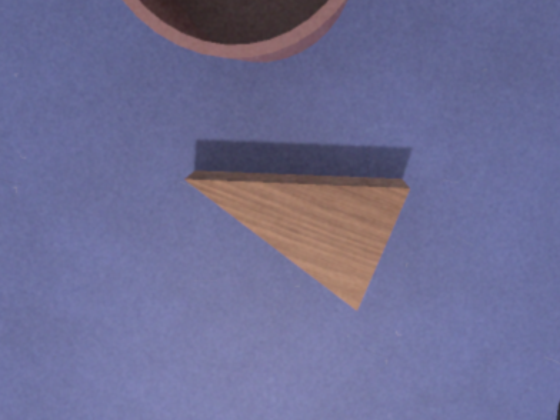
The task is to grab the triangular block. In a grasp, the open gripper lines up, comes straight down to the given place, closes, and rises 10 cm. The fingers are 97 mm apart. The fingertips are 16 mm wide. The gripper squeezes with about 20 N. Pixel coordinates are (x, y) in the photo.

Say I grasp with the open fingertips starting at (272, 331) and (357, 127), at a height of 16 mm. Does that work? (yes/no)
yes
